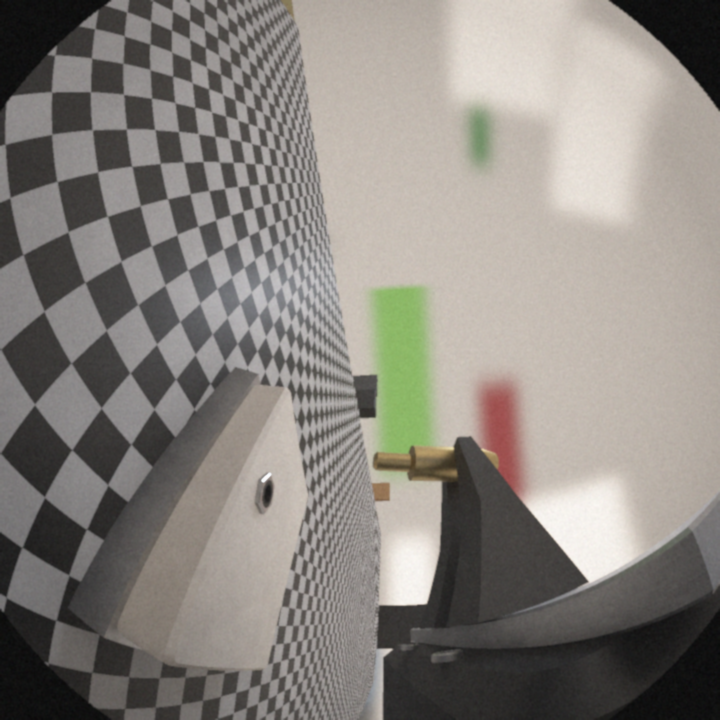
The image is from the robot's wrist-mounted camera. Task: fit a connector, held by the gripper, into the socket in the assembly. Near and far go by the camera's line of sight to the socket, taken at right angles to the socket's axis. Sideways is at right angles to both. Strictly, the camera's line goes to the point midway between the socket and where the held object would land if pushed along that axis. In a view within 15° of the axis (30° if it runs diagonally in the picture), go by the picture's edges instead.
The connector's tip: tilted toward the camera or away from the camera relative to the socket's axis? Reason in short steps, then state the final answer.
If it were straight, the connector would be seen about 91° from end-on
It's seen about 96° from end-on
Its rear end leans 96 - 91 = 5° away from the camera, so its tip points toward the camera
Final answer: toward
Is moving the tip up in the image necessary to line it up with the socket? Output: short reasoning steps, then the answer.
Tip at [373, 460], socket at [267, 493]
Gap along the axis ≈ 29.8 mm
Pushed straight in, it lands at [273, 450]
Its miss has a component of 44.0 px up in the image
Scale that way ≈ 3.28 px/mm
Offset = 44.0 / 3.28 = 13.4 mm
Final answer: no
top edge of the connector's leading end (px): [374, 454]
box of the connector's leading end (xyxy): [372, 454, 374, 467]
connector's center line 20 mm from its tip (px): [440, 463]
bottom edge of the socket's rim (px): [266, 503]
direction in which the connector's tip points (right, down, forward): [-0.99, -0.11, -0.03]
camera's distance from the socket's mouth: 8.4 cm
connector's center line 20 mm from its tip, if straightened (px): [442, 462]
